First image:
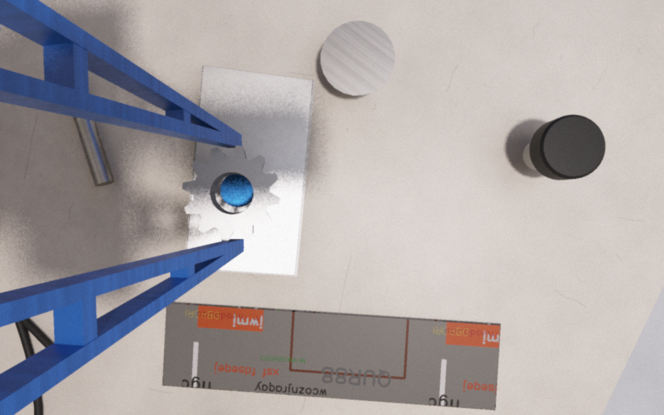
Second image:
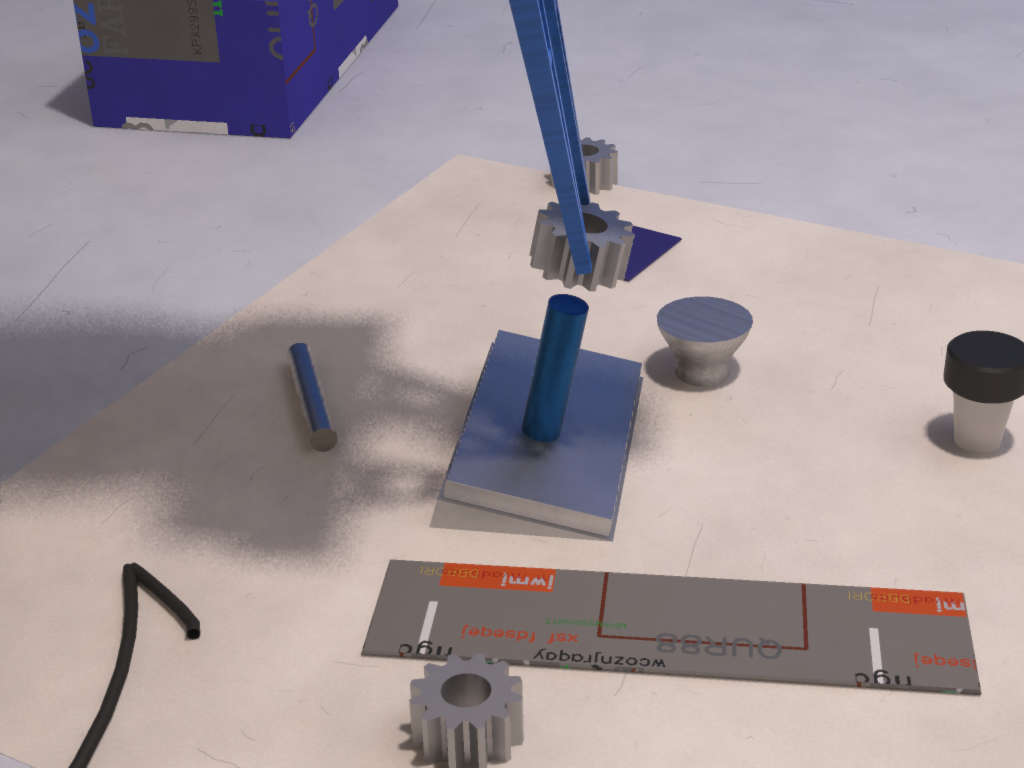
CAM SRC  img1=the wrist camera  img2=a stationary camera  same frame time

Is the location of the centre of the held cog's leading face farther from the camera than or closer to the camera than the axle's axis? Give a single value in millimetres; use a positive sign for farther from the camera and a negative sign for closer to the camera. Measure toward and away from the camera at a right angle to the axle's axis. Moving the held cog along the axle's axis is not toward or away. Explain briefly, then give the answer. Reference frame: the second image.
Leading end at (576, 266), axle at (568, 304)
Gap along the axis ≈ 12.6 mm
Pushed straight on, it lands at (568, 306)
Its miss has a component of 1.9 px closer to the camera
Scale that way ≈ 1.78 px/mm
Offset = 1.9 / 1.78 = 1.1 mm
So: -1.1
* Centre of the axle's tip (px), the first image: (237, 190)
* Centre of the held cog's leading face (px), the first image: (235, 193)
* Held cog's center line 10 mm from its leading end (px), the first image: (232, 193)
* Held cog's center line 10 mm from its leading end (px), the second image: (583, 233)
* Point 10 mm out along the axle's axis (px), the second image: (575, 272)
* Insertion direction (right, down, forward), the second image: [-0.17, 0.83, 0.53]
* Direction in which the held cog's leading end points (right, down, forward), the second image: [-0.17, 0.83, 0.53]
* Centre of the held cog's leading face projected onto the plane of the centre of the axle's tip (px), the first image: (237, 193)
